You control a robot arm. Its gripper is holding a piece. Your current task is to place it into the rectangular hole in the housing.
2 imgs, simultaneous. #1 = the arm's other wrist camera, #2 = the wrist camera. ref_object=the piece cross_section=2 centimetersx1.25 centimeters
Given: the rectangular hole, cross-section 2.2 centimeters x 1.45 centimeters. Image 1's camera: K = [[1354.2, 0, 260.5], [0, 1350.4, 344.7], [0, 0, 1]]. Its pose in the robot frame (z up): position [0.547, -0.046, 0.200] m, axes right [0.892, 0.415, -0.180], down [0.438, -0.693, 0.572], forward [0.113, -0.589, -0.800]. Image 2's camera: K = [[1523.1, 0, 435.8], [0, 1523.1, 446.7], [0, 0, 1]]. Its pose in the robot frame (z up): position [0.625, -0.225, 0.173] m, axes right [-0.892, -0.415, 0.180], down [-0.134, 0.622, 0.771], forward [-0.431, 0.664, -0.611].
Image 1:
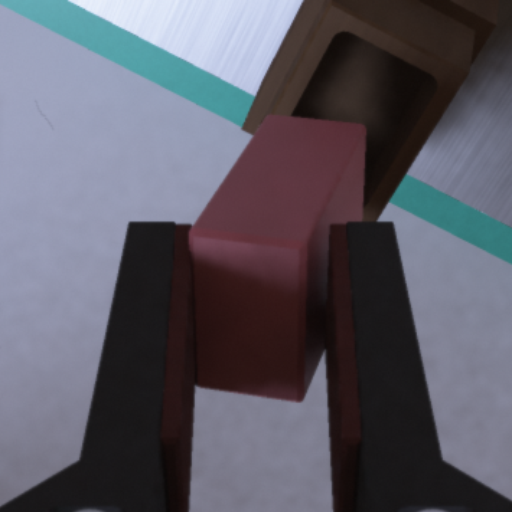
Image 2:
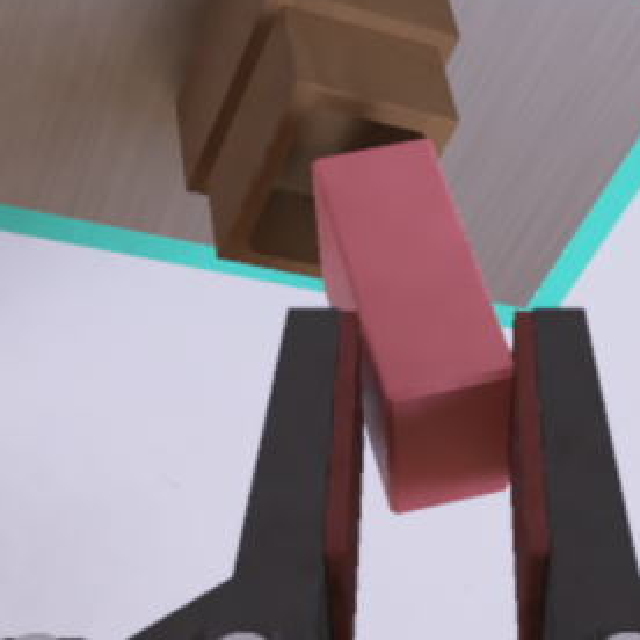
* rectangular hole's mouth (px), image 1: (350,124)
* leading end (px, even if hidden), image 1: (314,191)
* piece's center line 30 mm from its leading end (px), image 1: (251,311)
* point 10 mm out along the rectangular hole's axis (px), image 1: (340,160)
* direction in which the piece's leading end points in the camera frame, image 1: [0.26, -0.52, 0.81]
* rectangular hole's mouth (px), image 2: (335,194)
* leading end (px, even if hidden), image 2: (373,213)
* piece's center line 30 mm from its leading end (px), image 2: (446,432)
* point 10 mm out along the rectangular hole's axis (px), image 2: (348,255)
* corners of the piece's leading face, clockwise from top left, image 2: (316,159), (423,139), (424,262), (327,281)
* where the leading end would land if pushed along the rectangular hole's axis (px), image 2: (360,156)
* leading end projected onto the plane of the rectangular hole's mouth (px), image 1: (325,157)
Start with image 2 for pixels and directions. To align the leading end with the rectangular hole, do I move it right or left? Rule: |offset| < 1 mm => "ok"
left
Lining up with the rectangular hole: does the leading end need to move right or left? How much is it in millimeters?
left, 4 mm
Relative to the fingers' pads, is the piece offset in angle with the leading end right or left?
left
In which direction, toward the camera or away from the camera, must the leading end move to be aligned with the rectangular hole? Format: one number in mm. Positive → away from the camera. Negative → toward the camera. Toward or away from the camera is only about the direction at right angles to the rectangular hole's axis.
5
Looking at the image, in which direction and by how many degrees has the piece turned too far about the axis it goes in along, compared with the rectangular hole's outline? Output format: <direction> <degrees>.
counterclockwise 26
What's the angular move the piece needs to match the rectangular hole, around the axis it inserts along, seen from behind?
26 degrees clockwise
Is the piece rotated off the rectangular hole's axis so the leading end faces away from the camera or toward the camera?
toward
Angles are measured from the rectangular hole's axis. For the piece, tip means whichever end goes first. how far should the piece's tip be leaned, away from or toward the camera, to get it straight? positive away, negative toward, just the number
+3°
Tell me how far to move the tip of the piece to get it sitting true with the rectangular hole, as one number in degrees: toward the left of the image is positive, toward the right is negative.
-4°
